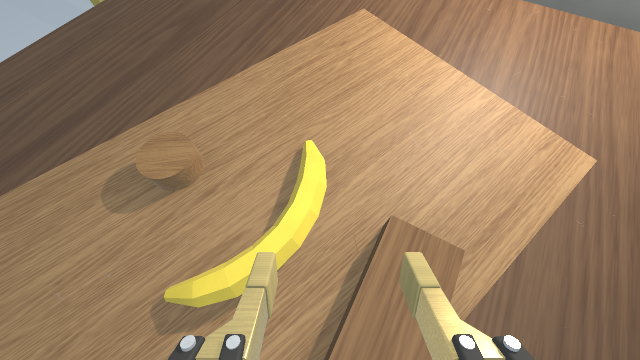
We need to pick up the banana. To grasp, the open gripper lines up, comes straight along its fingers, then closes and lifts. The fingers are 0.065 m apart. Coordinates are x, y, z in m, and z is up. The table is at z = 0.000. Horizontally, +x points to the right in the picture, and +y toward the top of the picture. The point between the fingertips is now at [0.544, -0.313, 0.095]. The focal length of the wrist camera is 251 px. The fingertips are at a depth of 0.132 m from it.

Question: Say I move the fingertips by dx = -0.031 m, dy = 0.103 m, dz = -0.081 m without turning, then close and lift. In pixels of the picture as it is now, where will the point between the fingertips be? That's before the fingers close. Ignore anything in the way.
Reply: [299, 170]

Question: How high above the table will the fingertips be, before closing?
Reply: 0.014 m

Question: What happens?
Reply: It's held firmly, and lifts cleanly.
